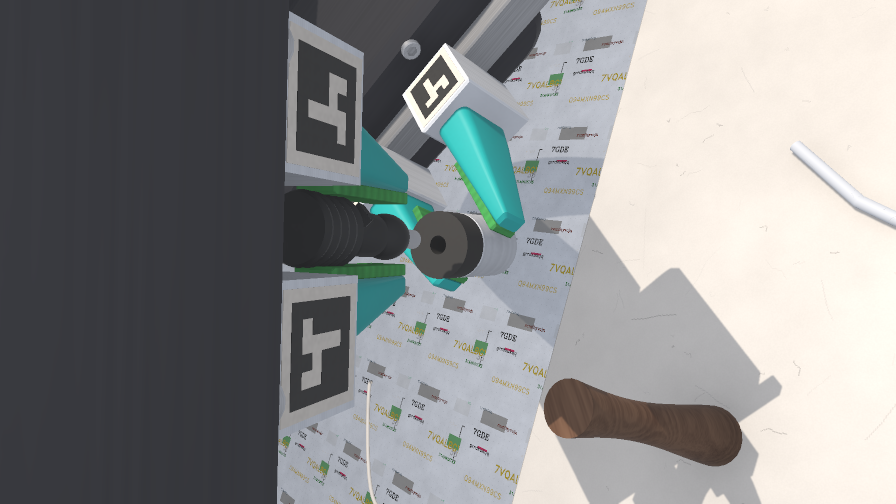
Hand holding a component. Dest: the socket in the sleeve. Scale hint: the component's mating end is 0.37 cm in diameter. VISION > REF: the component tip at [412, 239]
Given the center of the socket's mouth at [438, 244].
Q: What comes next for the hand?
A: Tilt the component's rear end 8° to the far side, pivoting on its leading end. Shift the component 1.0 mm toward the bottom of the picture and 0.9 mm to the far side. Then push it straight in.

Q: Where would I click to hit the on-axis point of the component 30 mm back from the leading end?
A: [323, 230]

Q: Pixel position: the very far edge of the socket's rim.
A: [430, 244]

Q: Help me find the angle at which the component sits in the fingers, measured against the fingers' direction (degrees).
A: 2°

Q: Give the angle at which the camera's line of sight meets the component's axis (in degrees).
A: 27°

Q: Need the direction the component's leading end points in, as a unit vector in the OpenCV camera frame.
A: [0.40, 0.03, 0.92]

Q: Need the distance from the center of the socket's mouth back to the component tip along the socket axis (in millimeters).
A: 10.6 mm

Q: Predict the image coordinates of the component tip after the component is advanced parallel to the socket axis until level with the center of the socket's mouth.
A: [441, 240]
